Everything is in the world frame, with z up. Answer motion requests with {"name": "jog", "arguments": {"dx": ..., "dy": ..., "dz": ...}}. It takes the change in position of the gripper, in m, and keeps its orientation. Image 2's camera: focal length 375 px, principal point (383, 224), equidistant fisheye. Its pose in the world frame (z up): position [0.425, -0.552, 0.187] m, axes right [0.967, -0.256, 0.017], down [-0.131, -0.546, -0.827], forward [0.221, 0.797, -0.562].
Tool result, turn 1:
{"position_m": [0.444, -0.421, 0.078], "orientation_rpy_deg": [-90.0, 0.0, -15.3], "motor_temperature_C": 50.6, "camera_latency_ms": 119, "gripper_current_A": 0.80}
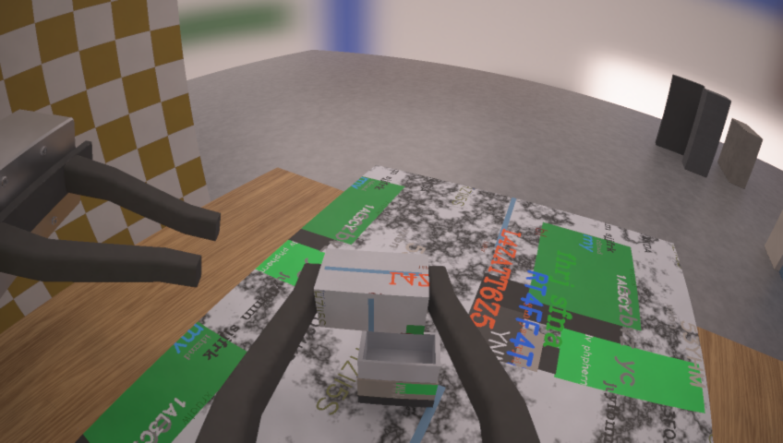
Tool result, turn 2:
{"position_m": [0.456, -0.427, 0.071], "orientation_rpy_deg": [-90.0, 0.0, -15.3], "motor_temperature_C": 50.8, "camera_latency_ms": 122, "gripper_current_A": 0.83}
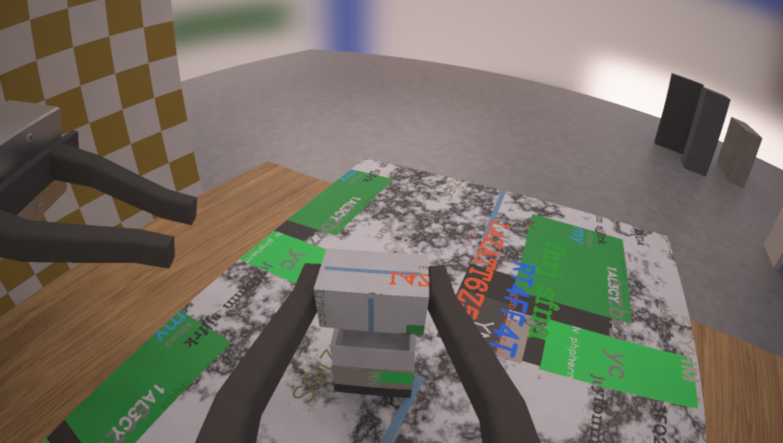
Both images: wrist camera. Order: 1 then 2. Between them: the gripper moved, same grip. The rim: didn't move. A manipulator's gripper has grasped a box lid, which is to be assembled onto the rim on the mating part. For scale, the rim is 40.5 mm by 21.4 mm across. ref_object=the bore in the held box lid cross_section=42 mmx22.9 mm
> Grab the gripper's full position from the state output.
[0.456, -0.427, 0.071]
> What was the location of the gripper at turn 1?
[0.444, -0.421, 0.078]
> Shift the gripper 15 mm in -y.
{"name": "jog", "arguments": {"dx": 0.000, "dy": -0.015, "dz": 0.000}}
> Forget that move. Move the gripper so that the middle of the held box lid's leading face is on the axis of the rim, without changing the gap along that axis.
{"name": "jog", "arguments": {"dx": 0.000, "dy": 0.000, "dz": 0.000}}
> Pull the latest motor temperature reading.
50.8 C
